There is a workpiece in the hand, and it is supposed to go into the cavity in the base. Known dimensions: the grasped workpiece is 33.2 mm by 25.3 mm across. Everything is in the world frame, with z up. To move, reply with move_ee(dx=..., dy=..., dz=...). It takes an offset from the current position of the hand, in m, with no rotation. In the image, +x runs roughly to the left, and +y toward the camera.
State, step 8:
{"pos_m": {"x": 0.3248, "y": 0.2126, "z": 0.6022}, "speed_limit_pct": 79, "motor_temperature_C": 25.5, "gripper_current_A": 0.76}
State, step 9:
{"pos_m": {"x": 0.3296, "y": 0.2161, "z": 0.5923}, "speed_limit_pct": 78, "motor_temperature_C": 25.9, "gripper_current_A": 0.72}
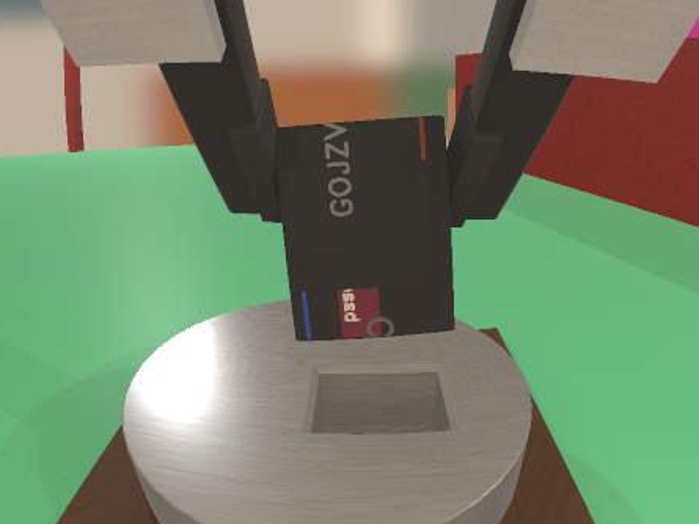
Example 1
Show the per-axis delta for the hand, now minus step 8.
{"x": 0.0048, "y": 0.0035, "z": -0.0099}

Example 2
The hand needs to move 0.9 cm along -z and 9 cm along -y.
move_ee(dx=0.0000, dy=-0.0900, dz=-0.0090)
